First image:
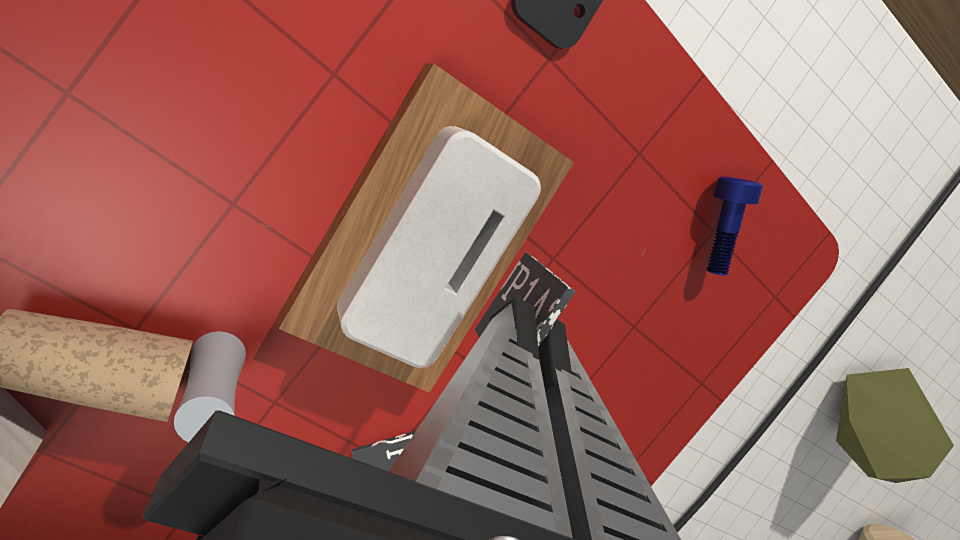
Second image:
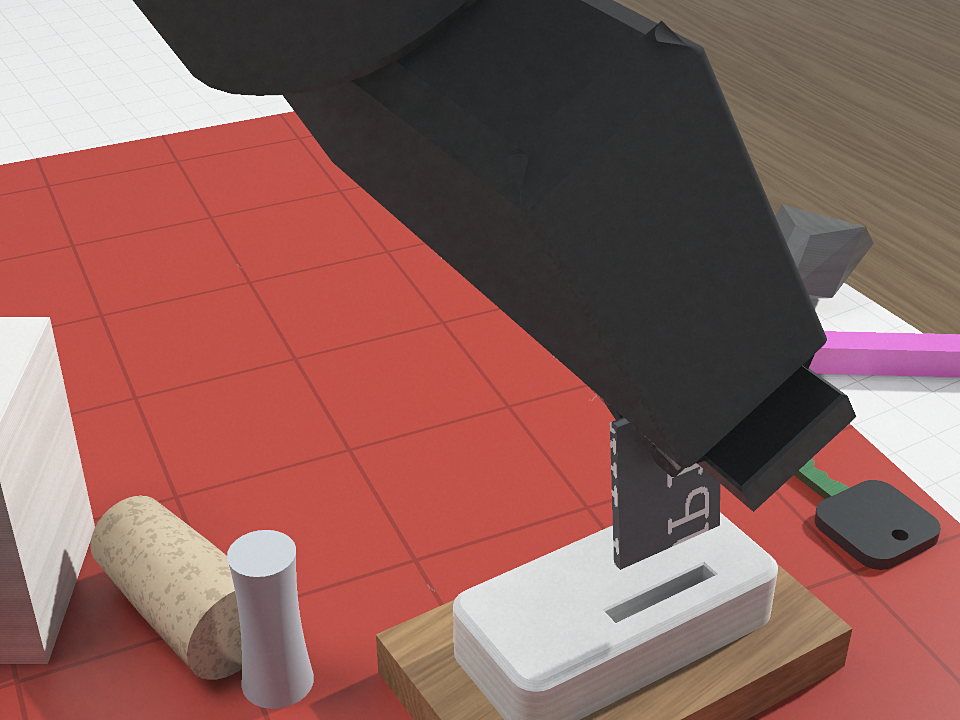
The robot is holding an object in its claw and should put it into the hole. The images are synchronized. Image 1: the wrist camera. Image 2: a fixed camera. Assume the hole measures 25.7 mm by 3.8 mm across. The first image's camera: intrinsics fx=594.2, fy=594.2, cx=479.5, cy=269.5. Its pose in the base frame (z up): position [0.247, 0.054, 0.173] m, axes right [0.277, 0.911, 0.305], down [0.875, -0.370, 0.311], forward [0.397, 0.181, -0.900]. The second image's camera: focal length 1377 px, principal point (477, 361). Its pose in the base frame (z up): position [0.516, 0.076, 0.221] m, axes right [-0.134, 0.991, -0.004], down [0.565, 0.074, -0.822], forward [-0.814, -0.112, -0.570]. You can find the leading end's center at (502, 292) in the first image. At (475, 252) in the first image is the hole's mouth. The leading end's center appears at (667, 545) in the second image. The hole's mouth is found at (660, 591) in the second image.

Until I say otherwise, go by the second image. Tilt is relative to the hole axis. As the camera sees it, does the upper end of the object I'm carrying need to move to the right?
Yes

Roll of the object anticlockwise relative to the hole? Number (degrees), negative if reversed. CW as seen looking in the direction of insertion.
-1

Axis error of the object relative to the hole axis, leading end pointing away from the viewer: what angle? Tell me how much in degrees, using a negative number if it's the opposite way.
-5

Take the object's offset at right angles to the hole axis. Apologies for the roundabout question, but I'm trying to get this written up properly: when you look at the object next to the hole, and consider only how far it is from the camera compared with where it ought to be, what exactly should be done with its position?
Move it farther from the camera

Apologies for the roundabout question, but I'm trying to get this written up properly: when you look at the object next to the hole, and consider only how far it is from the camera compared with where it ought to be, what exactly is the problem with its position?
It's too close to the camera
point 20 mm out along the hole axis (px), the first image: (498, 275)
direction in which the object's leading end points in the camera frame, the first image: [-0.20, -0.26, 0.95]
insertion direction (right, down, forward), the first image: [-0.30, -0.31, 0.90]
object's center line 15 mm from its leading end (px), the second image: (667, 480)
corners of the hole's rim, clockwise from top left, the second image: (604, 610), (703, 563), (715, 574), (615, 621)
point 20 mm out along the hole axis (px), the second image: (668, 517)
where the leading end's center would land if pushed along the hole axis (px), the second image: (660, 612)
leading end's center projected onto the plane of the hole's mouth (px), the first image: (481, 270)
